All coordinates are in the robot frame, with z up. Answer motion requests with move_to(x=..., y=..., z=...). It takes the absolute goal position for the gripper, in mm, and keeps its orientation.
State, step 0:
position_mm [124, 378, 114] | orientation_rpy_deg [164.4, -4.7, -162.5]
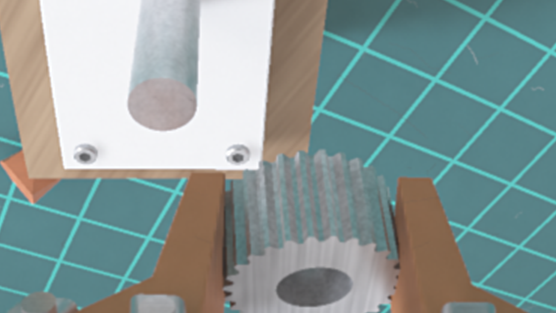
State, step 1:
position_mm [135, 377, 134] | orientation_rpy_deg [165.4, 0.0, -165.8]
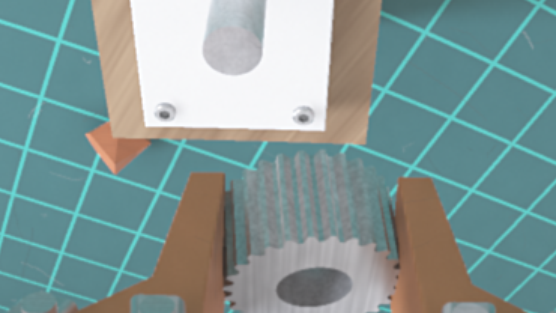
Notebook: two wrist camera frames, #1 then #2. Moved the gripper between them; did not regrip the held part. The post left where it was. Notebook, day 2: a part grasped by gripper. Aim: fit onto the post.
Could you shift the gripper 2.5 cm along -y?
move_to(x=135, y=352, z=134)

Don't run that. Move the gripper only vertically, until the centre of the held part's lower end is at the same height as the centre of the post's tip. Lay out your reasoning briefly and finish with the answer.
Now at [135, 377, 134]
Move by [0, 0, -23]
x: 135 + 0 = 135
y: 377 + 0 = 377
z: 134 - 23 = 111
So: move_to(x=135, y=377, z=111)

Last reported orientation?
[165.4, 0.0, -165.8]

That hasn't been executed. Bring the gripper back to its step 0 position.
move_to(x=124, y=378, z=114)
